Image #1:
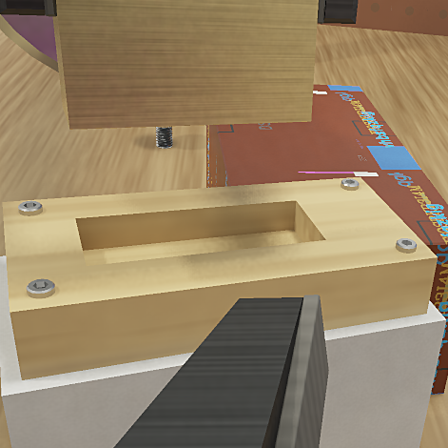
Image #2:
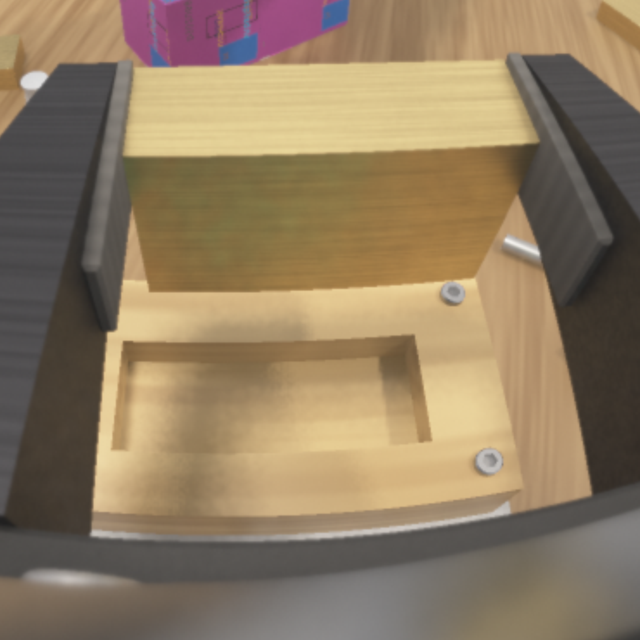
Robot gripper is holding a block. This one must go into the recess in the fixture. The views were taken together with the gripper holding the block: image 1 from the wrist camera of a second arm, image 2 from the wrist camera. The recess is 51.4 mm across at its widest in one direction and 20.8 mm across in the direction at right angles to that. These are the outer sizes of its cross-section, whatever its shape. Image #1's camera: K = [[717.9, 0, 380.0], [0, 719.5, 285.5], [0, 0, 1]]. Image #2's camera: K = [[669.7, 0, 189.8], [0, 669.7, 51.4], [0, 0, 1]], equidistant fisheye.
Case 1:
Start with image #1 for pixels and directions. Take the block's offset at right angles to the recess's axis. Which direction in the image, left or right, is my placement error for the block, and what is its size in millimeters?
Left, 2 mm
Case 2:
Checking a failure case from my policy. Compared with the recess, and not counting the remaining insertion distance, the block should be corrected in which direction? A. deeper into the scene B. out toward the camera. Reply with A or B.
A
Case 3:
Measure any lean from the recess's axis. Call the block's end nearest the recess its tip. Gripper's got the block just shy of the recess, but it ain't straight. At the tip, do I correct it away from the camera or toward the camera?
Away
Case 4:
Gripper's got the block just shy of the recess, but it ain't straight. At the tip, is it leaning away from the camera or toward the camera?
Toward
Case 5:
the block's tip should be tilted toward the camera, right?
no
